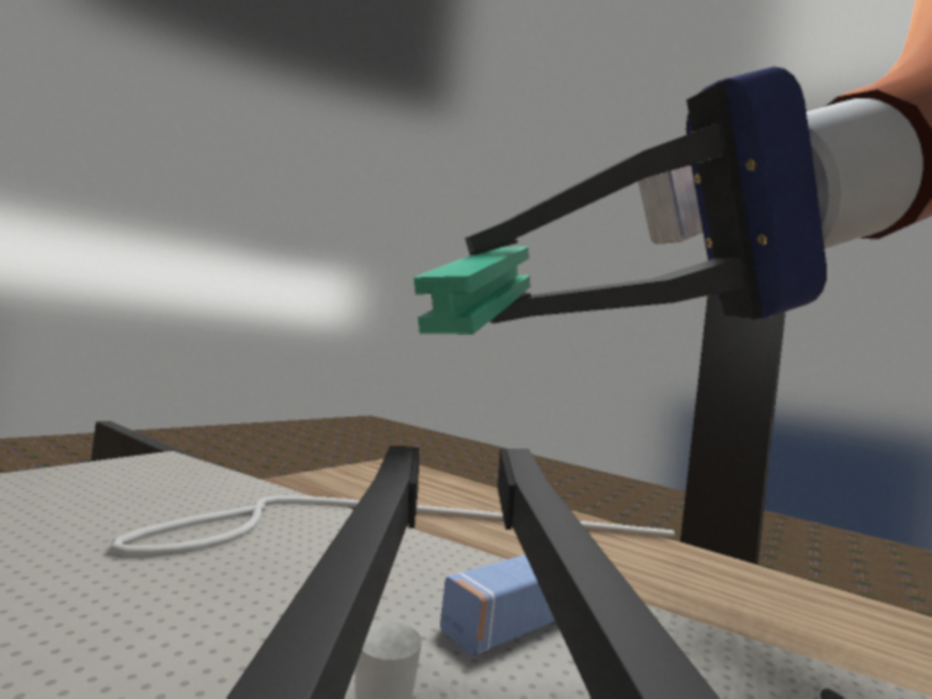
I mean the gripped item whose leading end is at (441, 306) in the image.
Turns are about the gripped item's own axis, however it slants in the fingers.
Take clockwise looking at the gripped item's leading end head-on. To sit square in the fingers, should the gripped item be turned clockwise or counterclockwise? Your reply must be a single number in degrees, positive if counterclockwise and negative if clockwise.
+11

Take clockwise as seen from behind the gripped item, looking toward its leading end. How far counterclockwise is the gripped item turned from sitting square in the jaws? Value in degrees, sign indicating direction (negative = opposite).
+11
